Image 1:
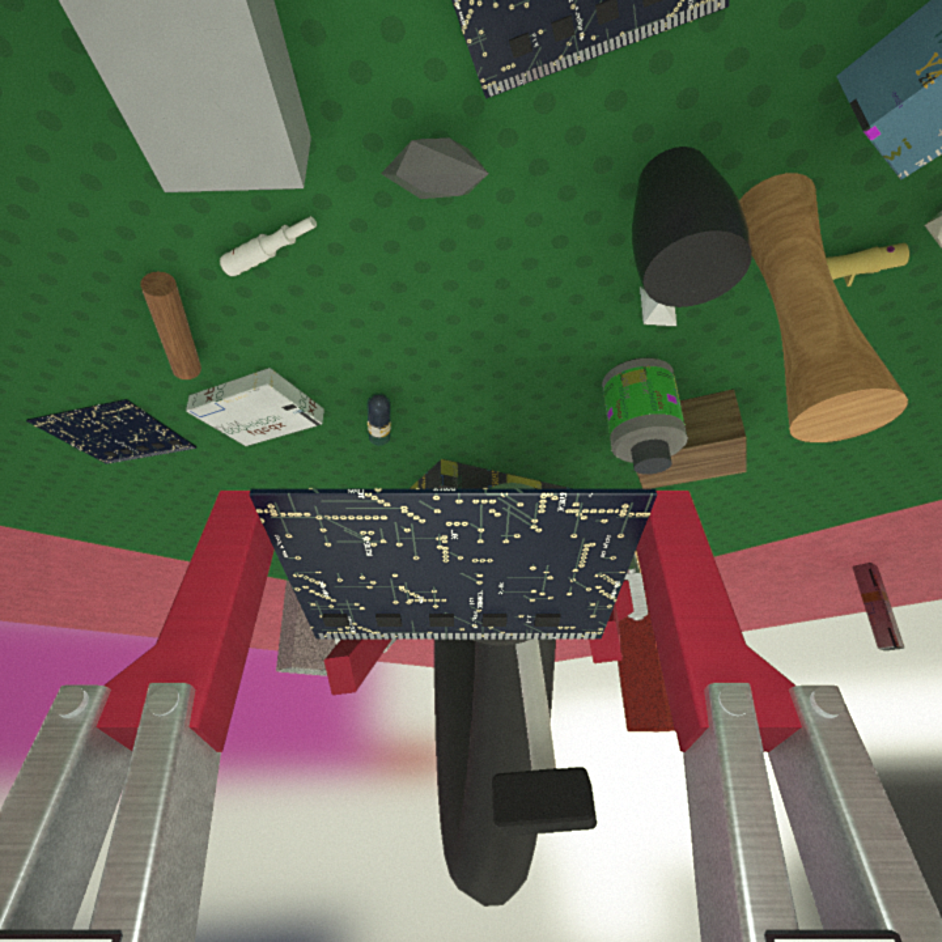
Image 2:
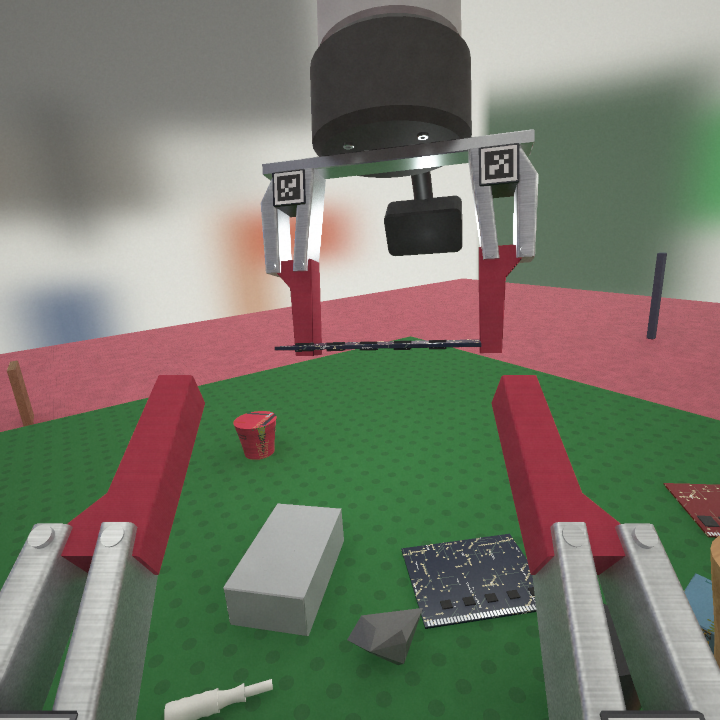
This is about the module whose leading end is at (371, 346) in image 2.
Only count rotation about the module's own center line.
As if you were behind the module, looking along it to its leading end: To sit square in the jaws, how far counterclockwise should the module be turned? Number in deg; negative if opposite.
0
